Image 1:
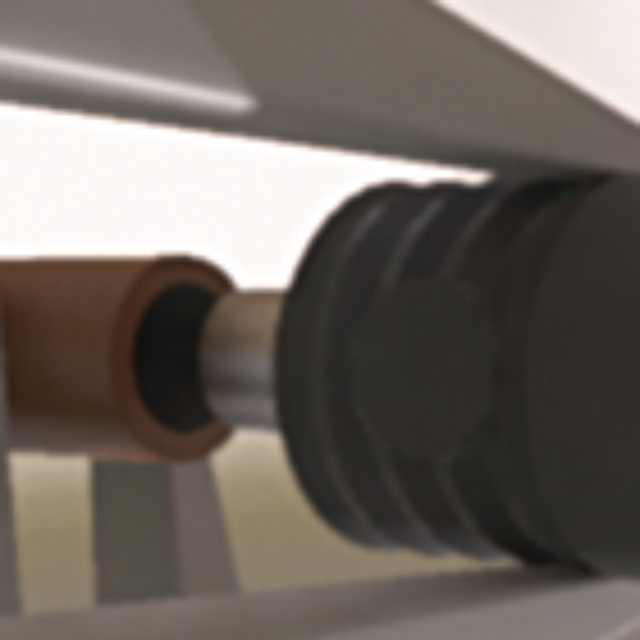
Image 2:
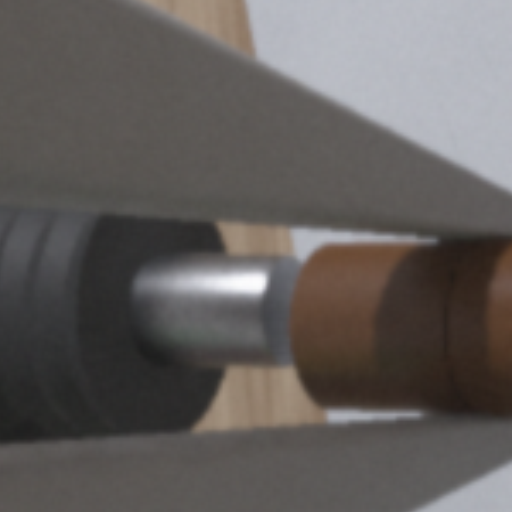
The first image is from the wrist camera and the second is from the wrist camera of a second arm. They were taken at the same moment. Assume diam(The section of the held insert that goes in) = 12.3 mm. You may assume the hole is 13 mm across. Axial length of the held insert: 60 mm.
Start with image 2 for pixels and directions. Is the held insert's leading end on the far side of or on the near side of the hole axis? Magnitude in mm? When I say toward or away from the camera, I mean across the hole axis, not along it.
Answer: 0.0 mm
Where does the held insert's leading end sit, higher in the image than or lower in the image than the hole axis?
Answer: Higher
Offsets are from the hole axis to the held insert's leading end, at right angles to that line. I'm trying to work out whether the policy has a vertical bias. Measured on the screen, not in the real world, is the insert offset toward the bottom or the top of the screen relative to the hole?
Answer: Top
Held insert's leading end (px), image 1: (247, 358)
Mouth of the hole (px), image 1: (187, 357)
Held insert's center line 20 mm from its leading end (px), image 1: (434, 366)
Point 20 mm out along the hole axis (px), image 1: (368, 360)
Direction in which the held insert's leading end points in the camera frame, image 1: [-0.83, -0.02, 0.55]
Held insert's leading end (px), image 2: (290, 310)
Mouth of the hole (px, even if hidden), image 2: (334, 326)
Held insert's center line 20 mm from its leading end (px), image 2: (134, 310)
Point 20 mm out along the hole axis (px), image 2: (176, 325)
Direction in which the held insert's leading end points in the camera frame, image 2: [0.92, 0.00, -0.38]
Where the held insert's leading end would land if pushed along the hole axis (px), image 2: (334, 310)
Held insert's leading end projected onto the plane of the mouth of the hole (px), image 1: (200, 357)
